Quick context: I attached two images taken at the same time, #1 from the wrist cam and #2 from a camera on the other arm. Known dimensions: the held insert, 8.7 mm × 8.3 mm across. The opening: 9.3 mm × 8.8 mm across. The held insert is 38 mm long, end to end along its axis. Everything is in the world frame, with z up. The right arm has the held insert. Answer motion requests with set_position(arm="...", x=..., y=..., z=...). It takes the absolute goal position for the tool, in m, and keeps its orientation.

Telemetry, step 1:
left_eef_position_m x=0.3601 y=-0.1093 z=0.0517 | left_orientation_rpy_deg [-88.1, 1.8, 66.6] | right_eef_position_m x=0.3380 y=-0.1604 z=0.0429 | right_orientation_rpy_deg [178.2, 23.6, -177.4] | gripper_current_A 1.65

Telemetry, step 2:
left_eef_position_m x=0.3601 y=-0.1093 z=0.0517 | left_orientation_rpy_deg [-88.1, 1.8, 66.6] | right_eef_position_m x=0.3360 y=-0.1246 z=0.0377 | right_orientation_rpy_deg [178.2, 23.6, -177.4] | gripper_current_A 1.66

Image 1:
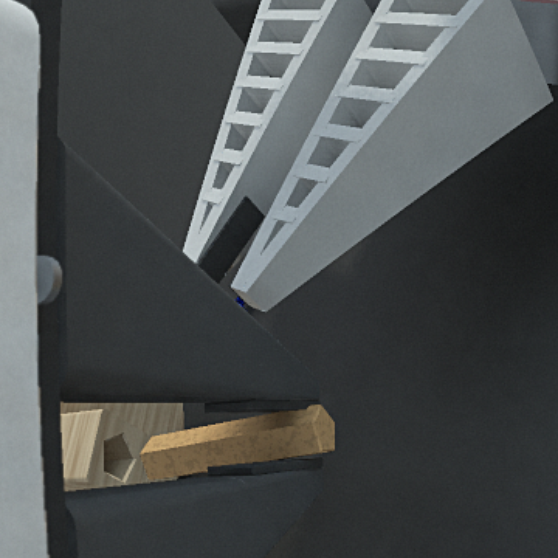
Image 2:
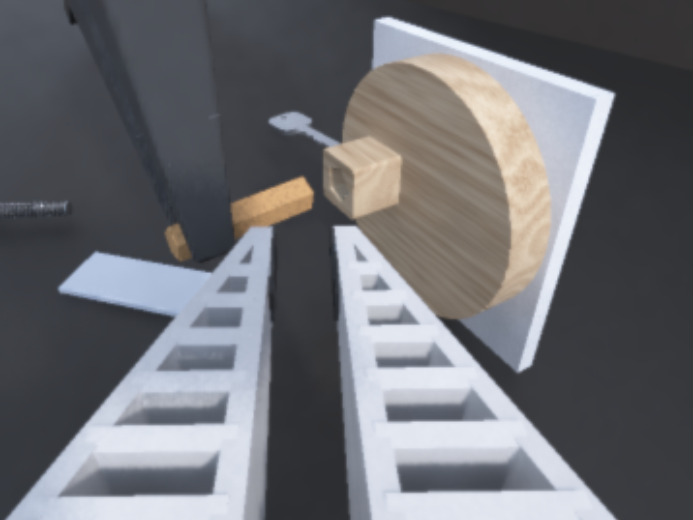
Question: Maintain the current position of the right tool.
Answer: set_position(arm="right", x=0.3360, y=-0.1246, z=0.0377)

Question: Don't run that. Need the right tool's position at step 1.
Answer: x=0.3380 y=-0.1604 z=0.0429
